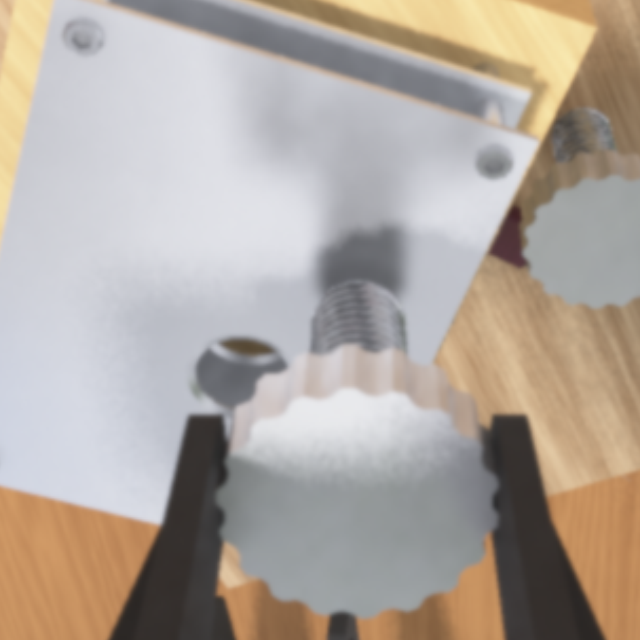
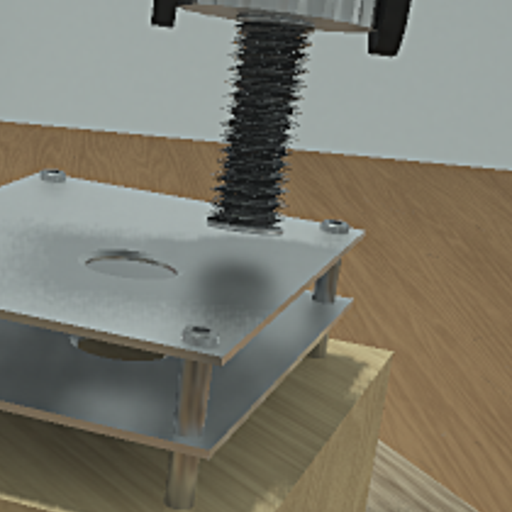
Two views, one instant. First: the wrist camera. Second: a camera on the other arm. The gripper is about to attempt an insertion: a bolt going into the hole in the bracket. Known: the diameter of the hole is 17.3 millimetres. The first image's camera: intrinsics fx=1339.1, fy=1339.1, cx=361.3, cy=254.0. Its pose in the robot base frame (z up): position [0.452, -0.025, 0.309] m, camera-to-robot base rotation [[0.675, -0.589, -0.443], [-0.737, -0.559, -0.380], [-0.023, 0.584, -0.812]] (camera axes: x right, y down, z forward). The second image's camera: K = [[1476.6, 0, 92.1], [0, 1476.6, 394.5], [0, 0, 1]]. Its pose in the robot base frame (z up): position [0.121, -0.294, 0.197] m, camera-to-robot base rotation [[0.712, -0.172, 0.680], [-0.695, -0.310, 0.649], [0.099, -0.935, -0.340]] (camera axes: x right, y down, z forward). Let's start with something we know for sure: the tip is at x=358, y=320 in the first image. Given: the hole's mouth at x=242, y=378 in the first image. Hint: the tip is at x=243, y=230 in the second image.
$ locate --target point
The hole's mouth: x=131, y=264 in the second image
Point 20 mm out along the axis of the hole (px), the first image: x=230, y=457
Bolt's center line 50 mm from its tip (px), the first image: x=357, y=501
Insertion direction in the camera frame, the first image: [0.02, -0.58, 0.81]
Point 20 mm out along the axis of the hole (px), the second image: x=143, y=157
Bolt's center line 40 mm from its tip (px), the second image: x=275, y=21
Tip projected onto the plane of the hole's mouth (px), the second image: x=240, y=253
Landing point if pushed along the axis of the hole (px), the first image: x=359, y=303

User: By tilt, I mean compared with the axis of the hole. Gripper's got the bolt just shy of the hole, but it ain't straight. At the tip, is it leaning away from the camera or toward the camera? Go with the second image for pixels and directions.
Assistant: Toward

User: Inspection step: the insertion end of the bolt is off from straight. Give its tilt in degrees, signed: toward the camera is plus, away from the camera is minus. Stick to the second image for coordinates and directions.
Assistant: 9°

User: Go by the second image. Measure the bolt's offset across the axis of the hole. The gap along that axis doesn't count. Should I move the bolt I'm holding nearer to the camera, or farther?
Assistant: I should move it nearer.

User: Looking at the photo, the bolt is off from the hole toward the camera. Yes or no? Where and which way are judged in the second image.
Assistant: No
